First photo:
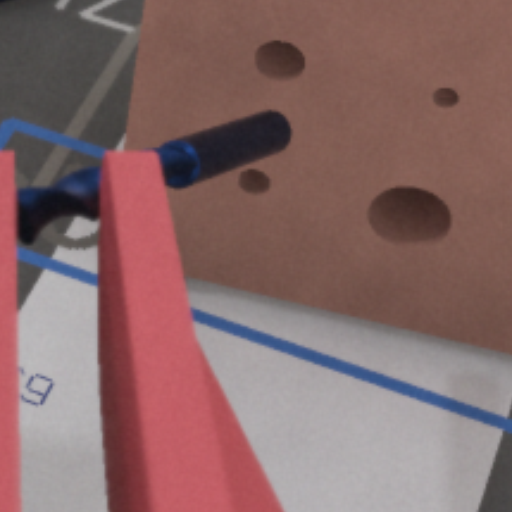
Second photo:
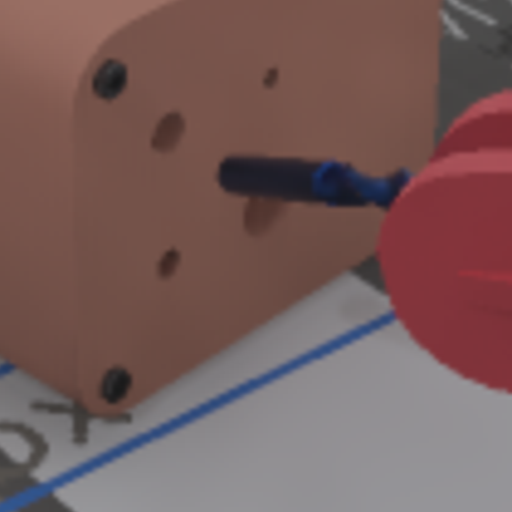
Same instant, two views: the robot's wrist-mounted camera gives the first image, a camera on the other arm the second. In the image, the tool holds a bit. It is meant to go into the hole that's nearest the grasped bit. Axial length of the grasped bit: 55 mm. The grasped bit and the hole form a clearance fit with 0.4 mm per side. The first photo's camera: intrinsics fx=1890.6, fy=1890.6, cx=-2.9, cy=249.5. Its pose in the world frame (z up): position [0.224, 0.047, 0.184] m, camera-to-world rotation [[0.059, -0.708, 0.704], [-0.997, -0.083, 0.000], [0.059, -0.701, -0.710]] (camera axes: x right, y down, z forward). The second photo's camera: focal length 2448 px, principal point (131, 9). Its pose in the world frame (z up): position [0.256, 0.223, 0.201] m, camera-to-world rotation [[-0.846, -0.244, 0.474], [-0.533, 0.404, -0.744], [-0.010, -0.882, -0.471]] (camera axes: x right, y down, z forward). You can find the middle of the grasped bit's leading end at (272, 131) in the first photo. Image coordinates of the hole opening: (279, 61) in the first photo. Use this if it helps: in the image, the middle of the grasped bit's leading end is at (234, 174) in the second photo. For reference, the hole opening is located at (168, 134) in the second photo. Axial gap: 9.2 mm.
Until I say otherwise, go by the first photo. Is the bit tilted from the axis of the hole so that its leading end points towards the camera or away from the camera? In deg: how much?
Away, 28°
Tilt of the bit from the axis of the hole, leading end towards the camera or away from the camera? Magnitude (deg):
Away, 28°
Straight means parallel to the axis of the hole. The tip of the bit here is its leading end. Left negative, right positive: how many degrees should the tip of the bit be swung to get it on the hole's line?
-19°
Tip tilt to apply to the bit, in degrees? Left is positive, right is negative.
+19°
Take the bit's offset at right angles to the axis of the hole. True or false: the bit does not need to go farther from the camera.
True
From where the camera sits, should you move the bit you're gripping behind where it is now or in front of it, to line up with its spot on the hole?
In front
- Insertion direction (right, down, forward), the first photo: [0.27, -0.67, 0.69]
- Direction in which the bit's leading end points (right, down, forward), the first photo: [0.49, -0.18, 0.85]
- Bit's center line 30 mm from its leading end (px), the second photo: (359, 185)
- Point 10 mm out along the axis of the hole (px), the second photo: (233, 166)
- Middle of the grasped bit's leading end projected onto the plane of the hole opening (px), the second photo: (174, 145)
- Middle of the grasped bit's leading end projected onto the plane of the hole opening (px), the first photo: (286, 77)
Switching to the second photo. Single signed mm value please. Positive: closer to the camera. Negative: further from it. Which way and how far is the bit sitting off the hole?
-2.0
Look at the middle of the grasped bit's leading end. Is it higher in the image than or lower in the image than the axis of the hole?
Lower
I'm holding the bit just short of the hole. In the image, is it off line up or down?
down
